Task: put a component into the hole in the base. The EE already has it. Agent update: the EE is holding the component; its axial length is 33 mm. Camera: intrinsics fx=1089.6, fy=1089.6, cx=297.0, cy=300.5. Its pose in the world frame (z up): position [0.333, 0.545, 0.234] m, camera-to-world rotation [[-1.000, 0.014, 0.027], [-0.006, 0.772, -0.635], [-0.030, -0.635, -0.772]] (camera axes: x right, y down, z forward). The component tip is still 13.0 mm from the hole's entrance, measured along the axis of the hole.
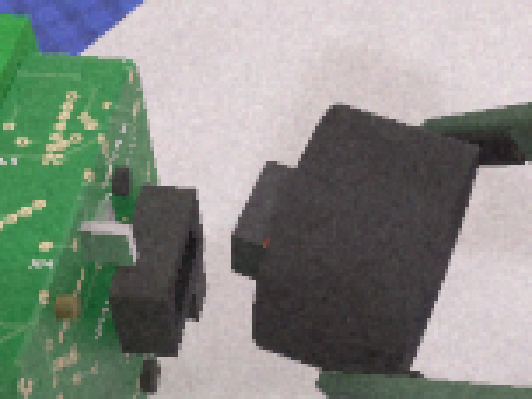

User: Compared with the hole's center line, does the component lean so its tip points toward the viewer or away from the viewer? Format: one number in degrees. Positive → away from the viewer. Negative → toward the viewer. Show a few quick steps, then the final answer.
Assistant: If it were straight, the component would be seen about 81° from end-on
It's seen about 76° from end-on
Its back end leans 81 - 76 = 5° toward the viewer, so its tip points away from the viewer
So: 5
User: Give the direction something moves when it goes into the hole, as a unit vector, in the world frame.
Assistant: [0.99, -0.13, 0.00]
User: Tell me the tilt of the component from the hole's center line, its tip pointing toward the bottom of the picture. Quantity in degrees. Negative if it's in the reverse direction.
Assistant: -14
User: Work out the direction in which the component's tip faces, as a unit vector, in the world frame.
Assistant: [0.93, -0.35, 0.10]
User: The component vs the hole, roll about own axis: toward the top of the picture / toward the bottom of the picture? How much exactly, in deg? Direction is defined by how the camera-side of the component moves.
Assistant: 14° down
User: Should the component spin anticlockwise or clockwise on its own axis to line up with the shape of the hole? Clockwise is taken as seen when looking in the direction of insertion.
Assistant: Clockwise
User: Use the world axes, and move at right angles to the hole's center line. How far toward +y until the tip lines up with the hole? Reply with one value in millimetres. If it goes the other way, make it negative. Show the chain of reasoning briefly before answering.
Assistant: Move toward the bottom of the picture ≈ 11.6 mm, along [0.10, 0.74, -0.67]
Move away from the viewer ≈ 13.7 mm, along [-0.09, -0.66, -0.75]
y: 11.6 × 0.74 + 13.7 × -0.66 = -0.5 mm
So: -0.5
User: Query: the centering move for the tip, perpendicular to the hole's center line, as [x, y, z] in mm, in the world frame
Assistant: [-0.1, -0.4, -17.9]
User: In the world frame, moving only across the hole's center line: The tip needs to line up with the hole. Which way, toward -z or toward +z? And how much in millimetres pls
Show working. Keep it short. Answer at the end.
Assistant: Move toward the bottom of the picture ≈ 11.6 mm, along [0.10, 0.74, -0.67]
Move away from the viewer ≈ 13.7 mm, along [-0.09, -0.66, -0.75]
z: 11.6 × -0.67 + 13.7 × -0.75 = -18.0 mm
So: 18.0 mm -z
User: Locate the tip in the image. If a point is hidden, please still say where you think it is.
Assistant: x=250, y=210
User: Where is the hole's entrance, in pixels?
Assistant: x=186, y=271
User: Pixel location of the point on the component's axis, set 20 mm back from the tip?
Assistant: x=362, y=247
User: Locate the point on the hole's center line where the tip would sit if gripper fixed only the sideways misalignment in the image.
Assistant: x=256, y=277
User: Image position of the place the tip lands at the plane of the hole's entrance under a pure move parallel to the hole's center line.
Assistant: x=174, y=204
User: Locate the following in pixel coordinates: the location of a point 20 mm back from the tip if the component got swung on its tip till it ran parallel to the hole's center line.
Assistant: x=368, y=219
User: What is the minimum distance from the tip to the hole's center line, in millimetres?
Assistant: 17.9
